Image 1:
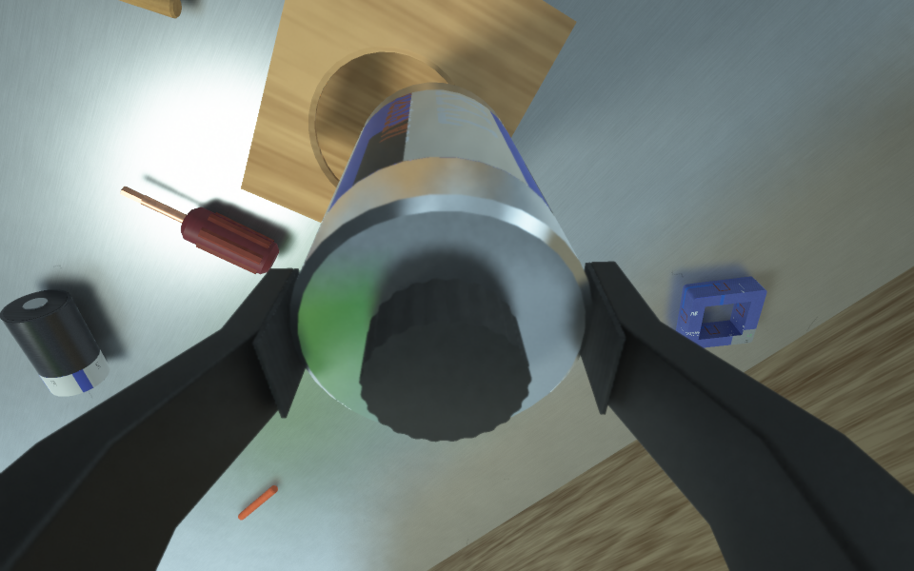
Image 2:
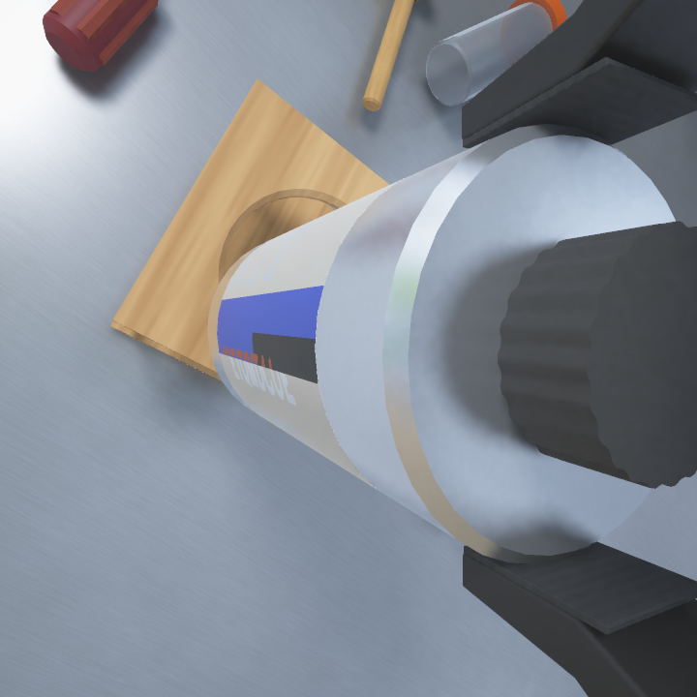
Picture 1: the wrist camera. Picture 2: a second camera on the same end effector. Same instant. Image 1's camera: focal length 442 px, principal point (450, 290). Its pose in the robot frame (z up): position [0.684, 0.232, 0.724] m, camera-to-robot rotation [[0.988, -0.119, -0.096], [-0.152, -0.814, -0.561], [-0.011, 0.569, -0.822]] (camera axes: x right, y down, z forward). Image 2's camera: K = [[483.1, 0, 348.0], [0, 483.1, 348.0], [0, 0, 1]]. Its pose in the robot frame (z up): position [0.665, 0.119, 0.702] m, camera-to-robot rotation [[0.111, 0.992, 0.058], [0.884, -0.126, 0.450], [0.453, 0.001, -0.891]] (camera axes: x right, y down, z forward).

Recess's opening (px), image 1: (390, 138)
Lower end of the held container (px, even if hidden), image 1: (434, 164)
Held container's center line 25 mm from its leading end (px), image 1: (435, 188)
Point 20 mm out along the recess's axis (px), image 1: (383, 154)
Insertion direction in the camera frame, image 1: [0.01, -0.57, 0.82]
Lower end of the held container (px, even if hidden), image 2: (299, 330)
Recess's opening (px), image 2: (311, 281)
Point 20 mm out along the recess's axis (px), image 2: (336, 274)
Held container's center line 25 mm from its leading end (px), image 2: (332, 332)
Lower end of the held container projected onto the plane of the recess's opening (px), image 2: (290, 331)
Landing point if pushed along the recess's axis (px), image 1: (435, 157)

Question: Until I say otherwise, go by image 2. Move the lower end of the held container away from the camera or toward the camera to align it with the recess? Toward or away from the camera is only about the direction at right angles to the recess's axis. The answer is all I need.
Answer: Away

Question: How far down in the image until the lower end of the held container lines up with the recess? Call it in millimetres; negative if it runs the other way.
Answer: -15.1

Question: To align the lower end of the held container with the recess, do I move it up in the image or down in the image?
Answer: Up

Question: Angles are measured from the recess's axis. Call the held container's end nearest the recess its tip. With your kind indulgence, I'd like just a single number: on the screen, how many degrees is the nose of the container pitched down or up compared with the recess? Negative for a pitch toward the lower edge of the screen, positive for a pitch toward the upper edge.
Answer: +3.2°

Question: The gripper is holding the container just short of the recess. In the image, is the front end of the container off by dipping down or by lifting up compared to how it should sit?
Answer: up

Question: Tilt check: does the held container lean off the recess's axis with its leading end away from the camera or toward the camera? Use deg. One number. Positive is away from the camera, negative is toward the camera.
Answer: +0.8

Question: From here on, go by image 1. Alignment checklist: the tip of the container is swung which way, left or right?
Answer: left

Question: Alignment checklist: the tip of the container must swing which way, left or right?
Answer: right
